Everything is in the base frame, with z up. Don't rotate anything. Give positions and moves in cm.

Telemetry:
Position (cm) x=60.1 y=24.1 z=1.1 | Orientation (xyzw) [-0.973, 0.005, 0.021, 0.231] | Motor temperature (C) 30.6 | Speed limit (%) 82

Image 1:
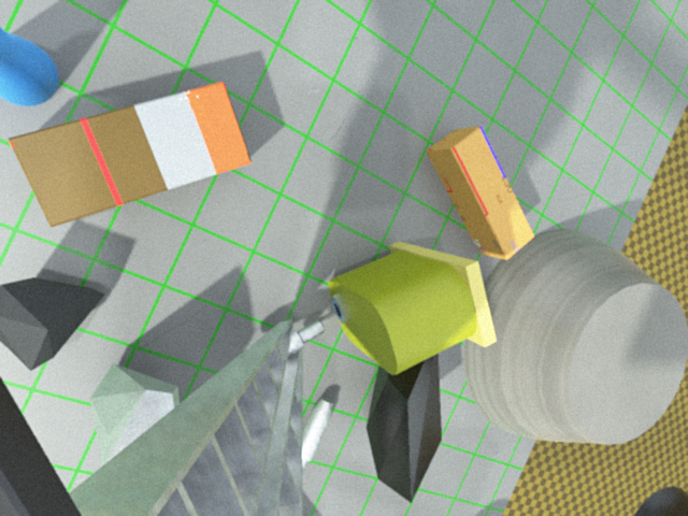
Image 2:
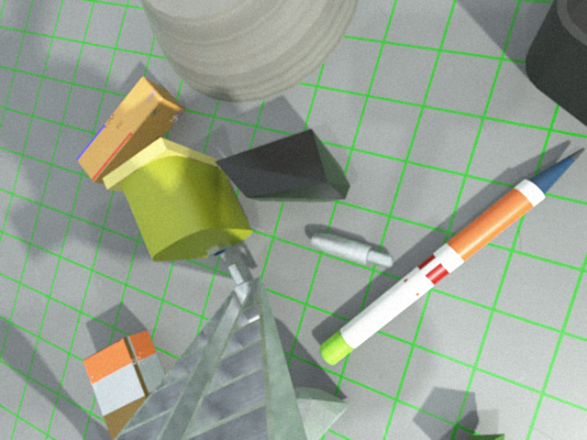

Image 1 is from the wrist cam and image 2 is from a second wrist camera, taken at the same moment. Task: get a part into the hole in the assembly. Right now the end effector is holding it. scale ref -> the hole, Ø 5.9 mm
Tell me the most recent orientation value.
[-0.973, 0.005, 0.021, 0.231]

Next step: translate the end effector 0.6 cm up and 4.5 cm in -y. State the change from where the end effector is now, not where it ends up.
x=0.0 y=-4.5 z=0.6
